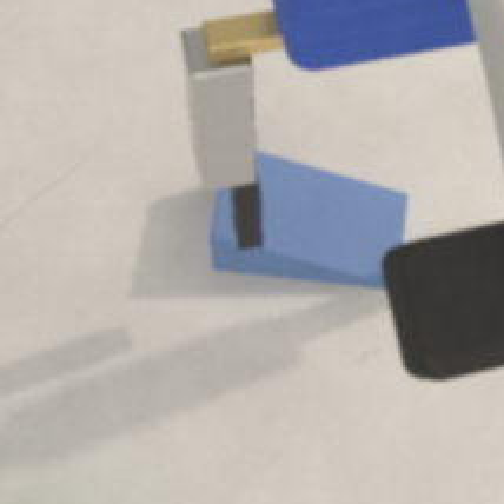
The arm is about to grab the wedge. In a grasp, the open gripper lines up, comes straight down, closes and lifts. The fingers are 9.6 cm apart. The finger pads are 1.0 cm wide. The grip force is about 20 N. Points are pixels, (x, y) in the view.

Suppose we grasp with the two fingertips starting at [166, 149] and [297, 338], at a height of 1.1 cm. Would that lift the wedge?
No.
